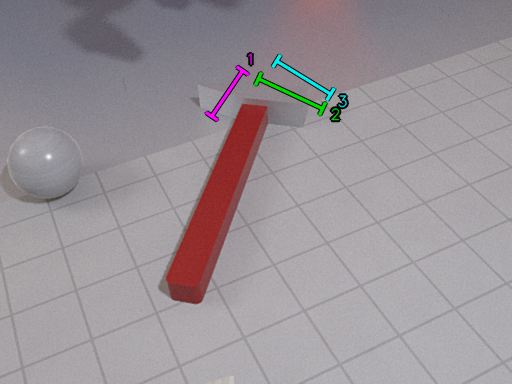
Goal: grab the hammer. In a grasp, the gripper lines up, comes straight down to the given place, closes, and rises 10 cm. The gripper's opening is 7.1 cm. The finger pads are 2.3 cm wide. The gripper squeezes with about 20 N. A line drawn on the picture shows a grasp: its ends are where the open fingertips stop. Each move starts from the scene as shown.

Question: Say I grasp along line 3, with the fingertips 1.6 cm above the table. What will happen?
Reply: The fingers miss it, and close on air.

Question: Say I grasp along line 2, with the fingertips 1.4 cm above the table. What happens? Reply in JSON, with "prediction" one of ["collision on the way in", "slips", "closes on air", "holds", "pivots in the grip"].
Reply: {"prediction": "slips"}
